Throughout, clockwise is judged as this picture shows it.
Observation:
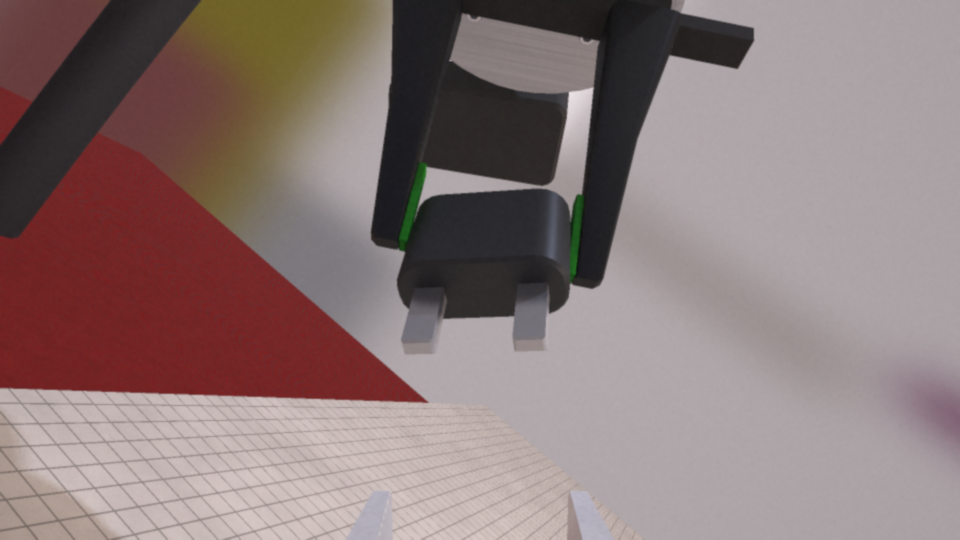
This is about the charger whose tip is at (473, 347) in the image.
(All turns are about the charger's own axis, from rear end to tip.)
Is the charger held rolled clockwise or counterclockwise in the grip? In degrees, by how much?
17° counterclockwise
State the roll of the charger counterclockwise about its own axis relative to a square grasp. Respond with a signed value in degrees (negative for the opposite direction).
17
